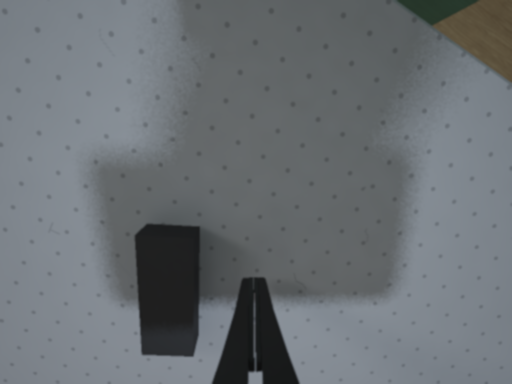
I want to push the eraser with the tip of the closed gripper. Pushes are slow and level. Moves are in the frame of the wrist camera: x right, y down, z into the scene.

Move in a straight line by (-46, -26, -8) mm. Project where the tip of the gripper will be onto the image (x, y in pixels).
(146, 227)

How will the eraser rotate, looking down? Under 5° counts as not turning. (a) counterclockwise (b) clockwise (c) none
a

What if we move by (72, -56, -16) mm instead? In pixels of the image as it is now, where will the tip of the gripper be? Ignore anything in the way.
(435, 154)
